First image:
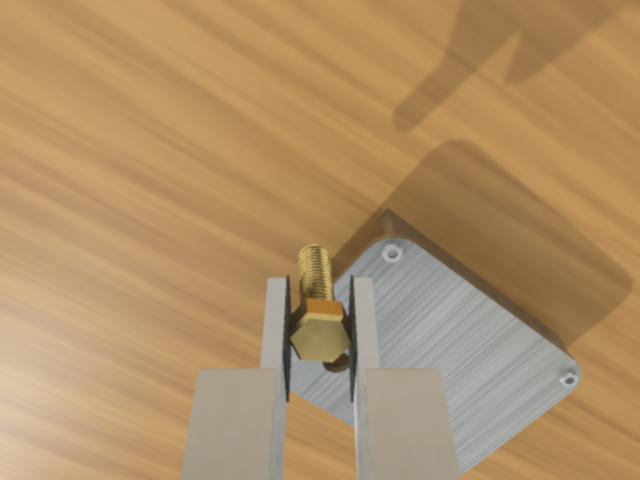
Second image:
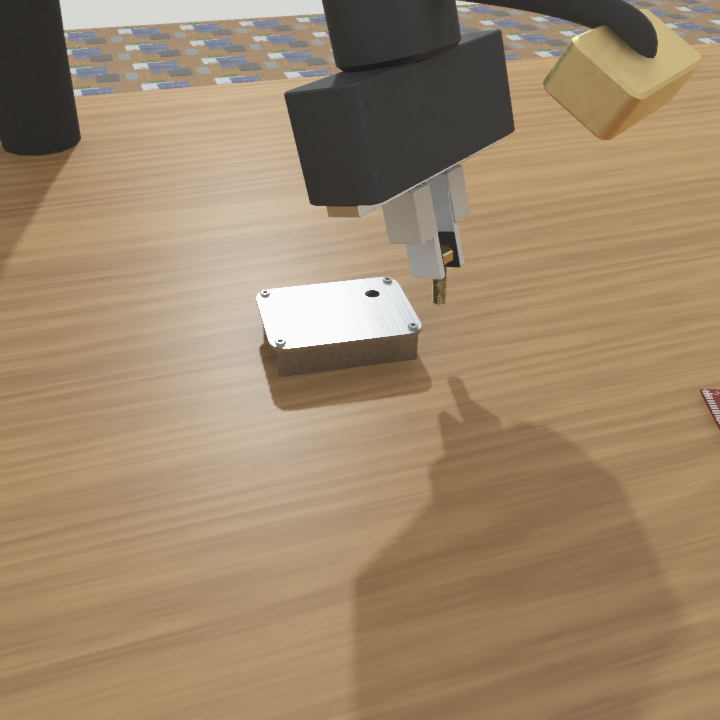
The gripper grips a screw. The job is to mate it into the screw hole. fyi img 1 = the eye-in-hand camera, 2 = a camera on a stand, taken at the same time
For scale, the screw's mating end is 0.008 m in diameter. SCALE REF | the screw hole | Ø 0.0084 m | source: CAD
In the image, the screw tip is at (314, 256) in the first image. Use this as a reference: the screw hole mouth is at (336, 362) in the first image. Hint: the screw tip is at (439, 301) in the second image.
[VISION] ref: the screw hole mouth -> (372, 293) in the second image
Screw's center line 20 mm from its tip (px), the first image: (317, 304)
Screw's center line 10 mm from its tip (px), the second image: (439, 285)
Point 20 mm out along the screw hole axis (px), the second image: (373, 262)
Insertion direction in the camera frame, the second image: [-0.02, 0.82, 0.57]
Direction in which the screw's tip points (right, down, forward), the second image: [0.05, 0.81, 0.58]
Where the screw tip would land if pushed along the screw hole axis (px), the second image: (438, 312)
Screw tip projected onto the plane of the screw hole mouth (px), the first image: (314, 243)

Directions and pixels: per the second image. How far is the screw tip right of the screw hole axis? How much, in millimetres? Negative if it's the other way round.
37

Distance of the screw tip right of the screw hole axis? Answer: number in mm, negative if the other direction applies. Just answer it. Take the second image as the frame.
37

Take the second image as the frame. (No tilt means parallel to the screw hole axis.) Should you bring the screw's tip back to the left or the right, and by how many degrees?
The left, 4°

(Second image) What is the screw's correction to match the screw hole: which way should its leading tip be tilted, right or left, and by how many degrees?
Left, 4 degrees

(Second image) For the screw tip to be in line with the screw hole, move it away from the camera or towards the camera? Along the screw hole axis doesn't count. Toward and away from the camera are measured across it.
Away

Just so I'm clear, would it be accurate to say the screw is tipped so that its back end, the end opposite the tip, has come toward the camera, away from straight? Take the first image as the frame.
No
